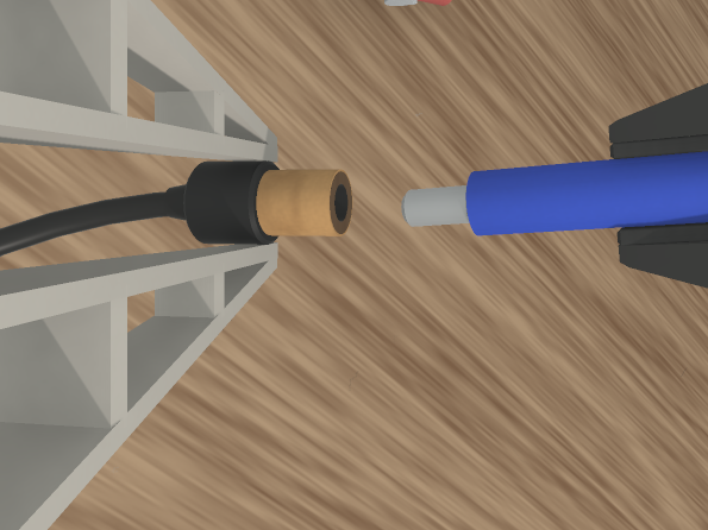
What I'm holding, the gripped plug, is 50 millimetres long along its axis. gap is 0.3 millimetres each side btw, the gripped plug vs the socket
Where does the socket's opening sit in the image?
(341, 202)
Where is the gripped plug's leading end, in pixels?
(406, 208)
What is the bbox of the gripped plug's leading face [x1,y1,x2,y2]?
[401, 195, 411, 221]
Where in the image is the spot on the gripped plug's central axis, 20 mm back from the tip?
(537, 199)
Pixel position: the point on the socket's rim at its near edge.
(334, 202)
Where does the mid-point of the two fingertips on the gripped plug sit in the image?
(615, 193)
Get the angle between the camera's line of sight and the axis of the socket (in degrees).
69°
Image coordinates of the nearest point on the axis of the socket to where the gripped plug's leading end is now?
(418, 202)
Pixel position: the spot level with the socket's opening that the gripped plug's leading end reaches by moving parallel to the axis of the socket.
(325, 208)
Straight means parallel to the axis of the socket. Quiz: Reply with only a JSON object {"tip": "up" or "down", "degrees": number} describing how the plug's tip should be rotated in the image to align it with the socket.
{"tip": "up", "degrees": 4}
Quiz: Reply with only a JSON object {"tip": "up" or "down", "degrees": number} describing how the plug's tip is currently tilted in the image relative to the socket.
{"tip": "down", "degrees": 4}
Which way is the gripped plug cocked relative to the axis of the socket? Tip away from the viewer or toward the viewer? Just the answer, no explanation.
Away
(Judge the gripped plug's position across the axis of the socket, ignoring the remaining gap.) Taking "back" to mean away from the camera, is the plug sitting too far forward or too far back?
too far forward
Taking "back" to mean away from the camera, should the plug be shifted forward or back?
back
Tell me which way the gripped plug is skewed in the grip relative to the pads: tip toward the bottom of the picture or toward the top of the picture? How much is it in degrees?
0°
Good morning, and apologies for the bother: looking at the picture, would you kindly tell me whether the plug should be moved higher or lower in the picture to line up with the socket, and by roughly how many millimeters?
Higher, by 0.9 mm
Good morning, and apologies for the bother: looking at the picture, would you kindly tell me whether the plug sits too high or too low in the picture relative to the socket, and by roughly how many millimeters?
Too low, by 0.9 mm
